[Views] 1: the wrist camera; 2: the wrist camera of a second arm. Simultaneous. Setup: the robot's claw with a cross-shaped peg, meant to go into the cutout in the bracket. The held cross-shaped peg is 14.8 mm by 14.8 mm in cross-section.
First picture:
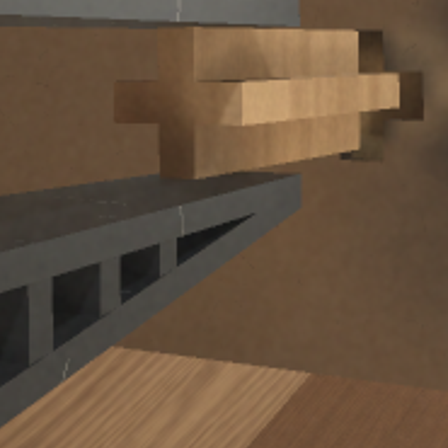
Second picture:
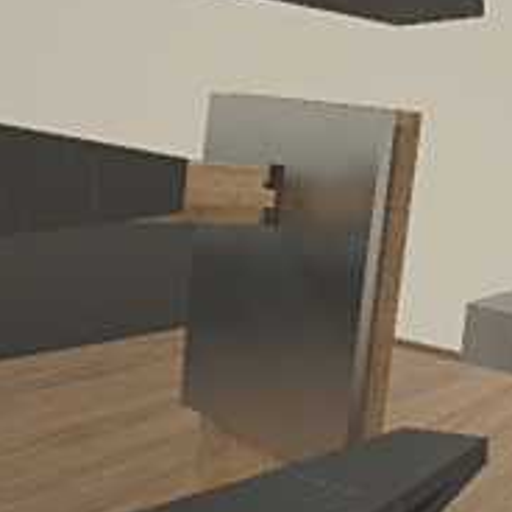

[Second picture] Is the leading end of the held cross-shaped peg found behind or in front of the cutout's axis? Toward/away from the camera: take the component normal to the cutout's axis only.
behind

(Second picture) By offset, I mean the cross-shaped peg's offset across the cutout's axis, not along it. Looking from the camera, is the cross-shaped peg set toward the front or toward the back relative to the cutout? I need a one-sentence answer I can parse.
It is set toward the back.
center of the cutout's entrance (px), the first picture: [361, 95]
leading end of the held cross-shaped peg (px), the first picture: [343, 90]
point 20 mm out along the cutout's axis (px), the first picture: [292, 102]
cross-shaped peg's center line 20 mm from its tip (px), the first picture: [270, 95]
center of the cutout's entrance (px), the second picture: [273, 195]
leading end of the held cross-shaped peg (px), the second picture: [256, 194]
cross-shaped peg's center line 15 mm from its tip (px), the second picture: [211, 193]
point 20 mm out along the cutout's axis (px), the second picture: [214, 193]
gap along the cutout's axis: 5.3 mm
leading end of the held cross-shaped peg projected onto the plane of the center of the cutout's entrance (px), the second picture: [271, 195]
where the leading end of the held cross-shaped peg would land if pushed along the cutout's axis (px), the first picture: [360, 88]

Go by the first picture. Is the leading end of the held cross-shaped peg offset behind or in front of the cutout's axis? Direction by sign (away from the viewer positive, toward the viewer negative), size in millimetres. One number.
0.0
